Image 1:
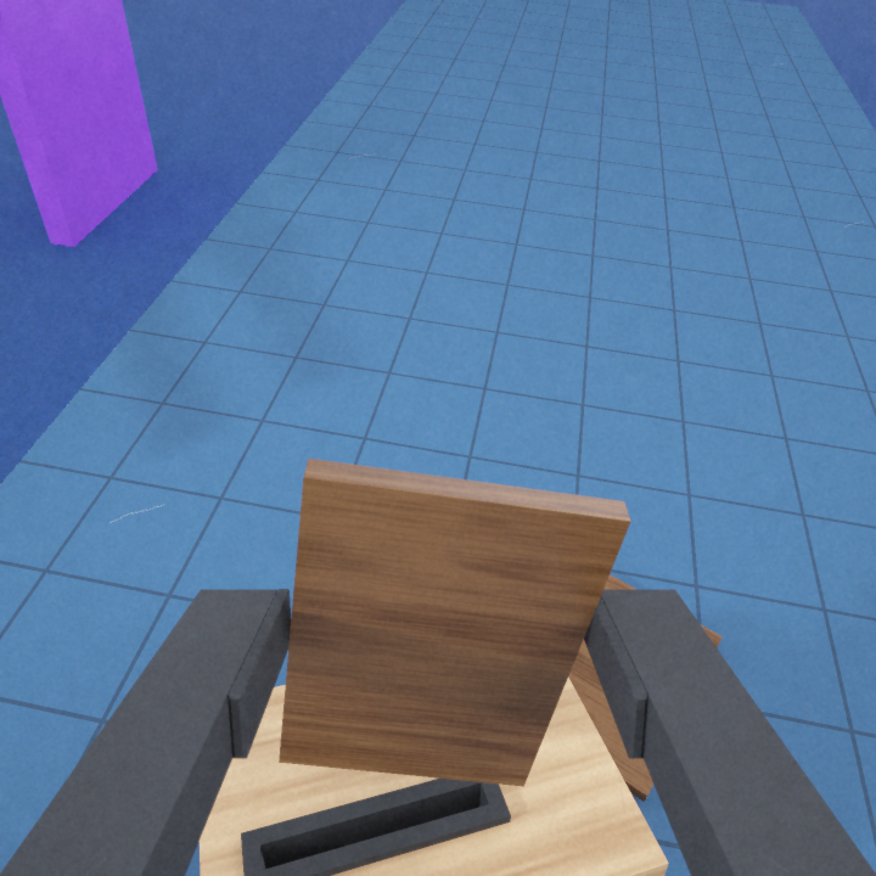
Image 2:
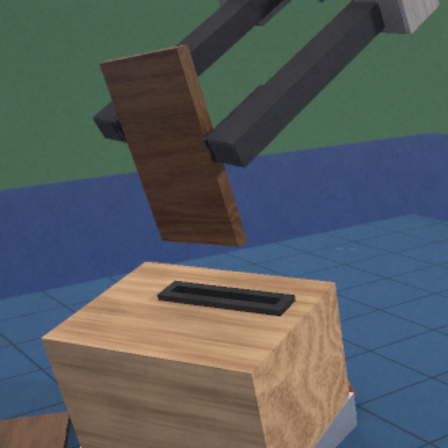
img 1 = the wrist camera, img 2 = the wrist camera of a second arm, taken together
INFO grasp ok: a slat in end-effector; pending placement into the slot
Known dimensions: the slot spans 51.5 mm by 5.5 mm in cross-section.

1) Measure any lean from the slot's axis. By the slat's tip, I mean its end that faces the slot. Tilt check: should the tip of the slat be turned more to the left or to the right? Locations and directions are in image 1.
right
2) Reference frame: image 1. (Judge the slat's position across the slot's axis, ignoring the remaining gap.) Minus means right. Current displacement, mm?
-6.4 mm
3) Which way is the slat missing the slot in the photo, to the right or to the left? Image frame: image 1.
It's missing it to the right.
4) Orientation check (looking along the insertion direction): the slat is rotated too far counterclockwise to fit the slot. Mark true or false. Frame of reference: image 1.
False
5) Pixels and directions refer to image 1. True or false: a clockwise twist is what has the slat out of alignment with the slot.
True
